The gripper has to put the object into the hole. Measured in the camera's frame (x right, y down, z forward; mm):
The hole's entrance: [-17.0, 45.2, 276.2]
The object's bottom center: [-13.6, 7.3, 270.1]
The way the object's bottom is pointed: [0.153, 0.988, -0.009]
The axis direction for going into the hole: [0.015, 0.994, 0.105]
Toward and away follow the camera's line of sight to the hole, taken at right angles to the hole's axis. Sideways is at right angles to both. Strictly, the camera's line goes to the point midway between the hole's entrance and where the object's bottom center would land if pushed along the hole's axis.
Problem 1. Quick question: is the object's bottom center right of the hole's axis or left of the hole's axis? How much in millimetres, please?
3.8 mm right
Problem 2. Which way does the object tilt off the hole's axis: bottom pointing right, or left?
Right
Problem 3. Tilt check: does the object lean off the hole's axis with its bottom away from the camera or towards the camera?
Towards
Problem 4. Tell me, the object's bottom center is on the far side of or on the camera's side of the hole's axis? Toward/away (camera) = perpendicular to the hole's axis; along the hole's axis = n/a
Camera's side
